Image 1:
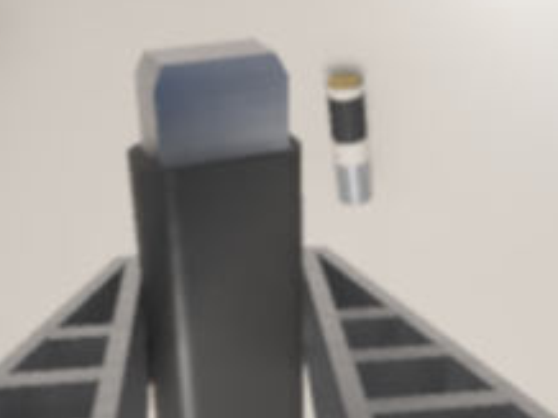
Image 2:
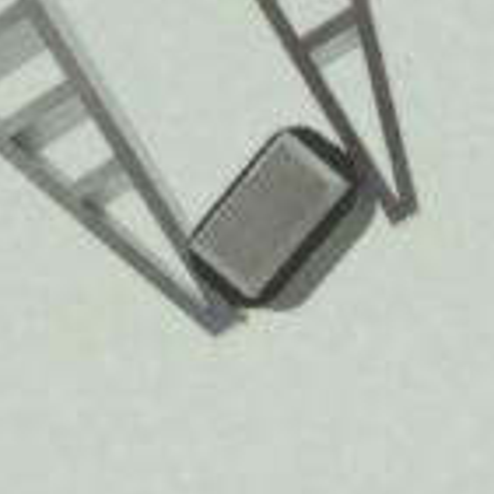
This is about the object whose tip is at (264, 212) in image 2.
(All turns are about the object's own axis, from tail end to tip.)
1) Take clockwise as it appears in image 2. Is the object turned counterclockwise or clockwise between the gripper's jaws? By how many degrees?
18° counterclockwise

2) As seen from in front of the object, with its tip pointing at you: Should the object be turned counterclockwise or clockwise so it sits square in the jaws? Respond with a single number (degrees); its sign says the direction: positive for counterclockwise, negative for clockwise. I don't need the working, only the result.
-18

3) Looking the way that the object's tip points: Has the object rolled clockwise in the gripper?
yes
